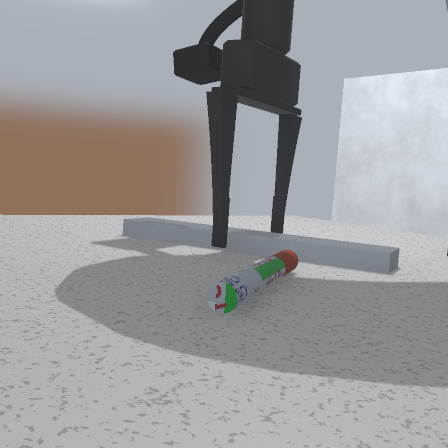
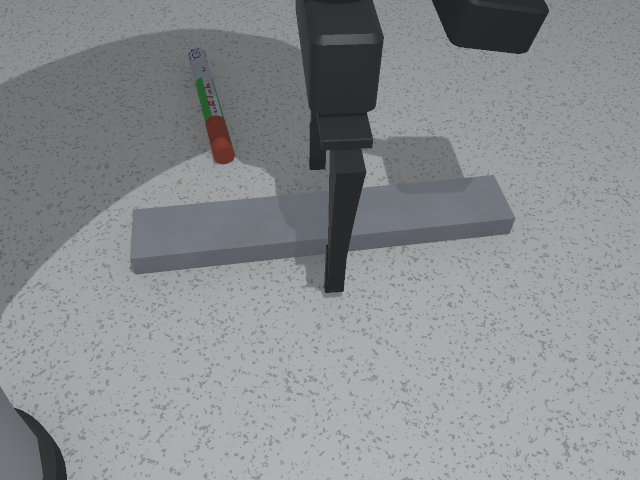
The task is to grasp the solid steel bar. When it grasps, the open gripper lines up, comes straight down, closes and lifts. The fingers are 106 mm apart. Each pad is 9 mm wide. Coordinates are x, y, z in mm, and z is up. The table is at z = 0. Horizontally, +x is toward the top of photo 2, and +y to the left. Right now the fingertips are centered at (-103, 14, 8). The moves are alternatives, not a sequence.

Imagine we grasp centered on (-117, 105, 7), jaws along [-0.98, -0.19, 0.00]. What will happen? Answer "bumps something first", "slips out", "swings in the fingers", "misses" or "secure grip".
swings in the fingers

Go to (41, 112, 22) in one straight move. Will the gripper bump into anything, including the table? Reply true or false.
true

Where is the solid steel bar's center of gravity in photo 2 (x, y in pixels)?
(324, 222)

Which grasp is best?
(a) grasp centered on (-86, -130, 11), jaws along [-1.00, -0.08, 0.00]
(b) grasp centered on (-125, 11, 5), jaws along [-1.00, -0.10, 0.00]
(b)

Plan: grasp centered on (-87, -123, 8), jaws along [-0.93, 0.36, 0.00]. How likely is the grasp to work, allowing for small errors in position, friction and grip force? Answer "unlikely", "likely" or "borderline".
unlikely

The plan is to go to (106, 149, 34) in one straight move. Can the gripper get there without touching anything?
No.
